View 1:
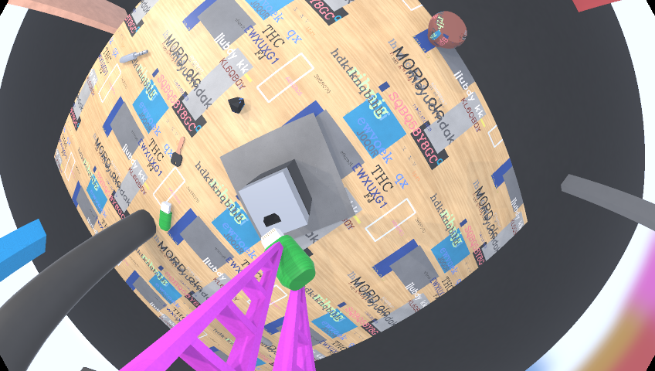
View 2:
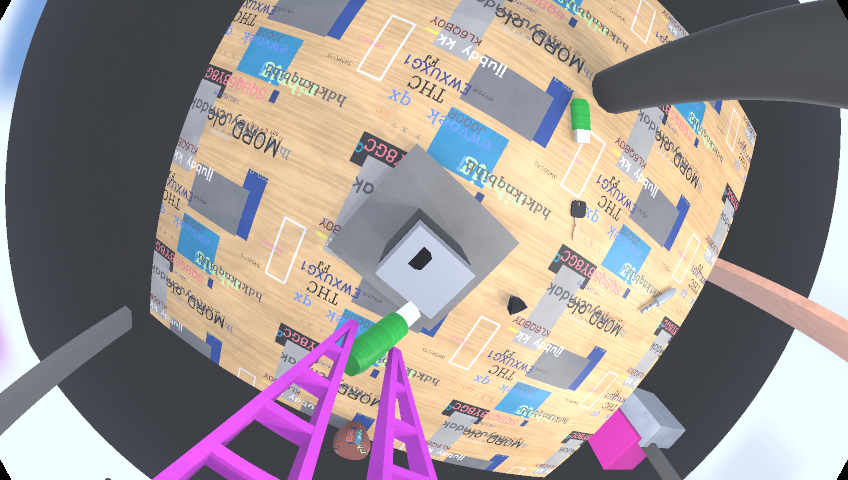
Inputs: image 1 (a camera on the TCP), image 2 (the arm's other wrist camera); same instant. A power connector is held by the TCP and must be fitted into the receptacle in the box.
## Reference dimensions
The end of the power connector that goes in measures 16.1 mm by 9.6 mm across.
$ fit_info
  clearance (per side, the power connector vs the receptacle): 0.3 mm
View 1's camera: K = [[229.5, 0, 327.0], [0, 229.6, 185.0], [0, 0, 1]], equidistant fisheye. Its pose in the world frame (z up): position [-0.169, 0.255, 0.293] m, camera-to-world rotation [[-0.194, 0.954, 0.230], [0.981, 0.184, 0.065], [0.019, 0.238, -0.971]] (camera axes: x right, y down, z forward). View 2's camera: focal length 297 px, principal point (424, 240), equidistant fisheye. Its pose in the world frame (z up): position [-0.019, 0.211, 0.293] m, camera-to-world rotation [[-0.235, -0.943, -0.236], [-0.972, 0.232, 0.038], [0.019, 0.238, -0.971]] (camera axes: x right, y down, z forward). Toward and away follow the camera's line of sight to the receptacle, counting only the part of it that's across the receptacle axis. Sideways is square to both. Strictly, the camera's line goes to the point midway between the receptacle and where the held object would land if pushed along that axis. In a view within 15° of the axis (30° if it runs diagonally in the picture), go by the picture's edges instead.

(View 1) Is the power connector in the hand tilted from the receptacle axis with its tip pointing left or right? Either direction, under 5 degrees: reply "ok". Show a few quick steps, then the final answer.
Tip at (270, 236)
30 mm back along its center line: (288, 261)
If it were straight, that would be at (260, 259)
The difference has a component of 26.9 px right
At about 1.69 px/mm, that's 26.9 / 1.69 = 15.9 mm
Its rear end leans asin(15.9 / 30) = 32° that way, so its tip points left
Answer: left
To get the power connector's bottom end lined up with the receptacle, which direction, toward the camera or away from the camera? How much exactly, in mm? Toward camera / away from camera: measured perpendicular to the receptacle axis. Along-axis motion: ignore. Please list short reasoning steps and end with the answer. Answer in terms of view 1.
View 1: tip at (270, 236), receptacle at (271, 219)
View 2: tip at (409, 314), receptacle at (421, 259)
Let g be the gap along the axis, d the offset away from view 1's camera, and s the offset to the right in view 1
s ≈ 5.7 mm
In view 1 it looks 10.6 mm out along the axis: 0.43 g + 0.9 d - 0.03 s = 10.6
In view 2 it looks 29.2 mm out along the axis: 0.3 g - 0.95 d - 0.1 s = 29.2
Solving: g = 54.6 mm, d = -14.1 mm
Answer: away, 14.1 mm
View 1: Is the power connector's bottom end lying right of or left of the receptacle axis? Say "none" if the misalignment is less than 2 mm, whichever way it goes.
right
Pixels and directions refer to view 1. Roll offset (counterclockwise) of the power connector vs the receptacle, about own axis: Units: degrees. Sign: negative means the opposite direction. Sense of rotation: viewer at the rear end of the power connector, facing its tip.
5
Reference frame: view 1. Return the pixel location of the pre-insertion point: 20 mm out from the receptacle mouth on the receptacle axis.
(266, 228)
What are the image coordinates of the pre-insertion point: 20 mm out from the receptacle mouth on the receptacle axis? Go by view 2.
(421, 269)
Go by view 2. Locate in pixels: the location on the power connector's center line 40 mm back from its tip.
(359, 355)
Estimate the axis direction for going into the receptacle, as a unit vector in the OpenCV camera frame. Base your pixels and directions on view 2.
[-0.02, -0.24, 0.97]
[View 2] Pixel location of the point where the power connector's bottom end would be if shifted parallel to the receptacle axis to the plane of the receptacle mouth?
(411, 278)
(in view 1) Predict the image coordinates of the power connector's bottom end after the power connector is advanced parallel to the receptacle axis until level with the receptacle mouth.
(283, 210)
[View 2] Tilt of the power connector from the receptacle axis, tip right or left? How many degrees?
right, 33 degrees
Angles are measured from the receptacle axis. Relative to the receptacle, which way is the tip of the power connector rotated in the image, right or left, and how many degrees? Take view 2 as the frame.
Right, 33 degrees
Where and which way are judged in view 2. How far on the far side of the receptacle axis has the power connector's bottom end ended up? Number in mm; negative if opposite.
13.8
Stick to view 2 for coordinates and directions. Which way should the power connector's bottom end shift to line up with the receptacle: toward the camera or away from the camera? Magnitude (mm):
toward, 13.8 mm
